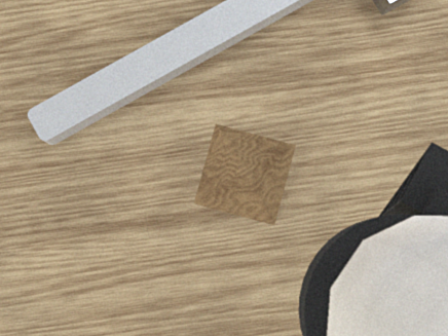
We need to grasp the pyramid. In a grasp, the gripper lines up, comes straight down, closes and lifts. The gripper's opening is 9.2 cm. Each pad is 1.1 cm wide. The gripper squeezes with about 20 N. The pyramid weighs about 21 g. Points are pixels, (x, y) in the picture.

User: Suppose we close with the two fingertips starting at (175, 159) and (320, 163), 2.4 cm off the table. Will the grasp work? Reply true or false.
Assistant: false
